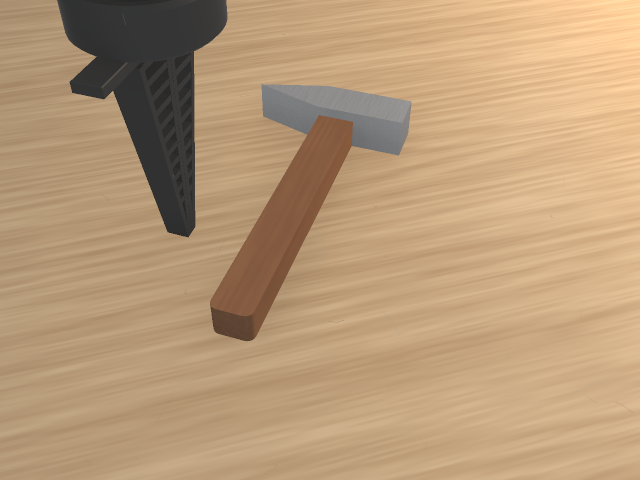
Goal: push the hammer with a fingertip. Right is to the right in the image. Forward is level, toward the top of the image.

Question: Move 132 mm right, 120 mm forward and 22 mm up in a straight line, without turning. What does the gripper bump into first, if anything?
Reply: Nothing
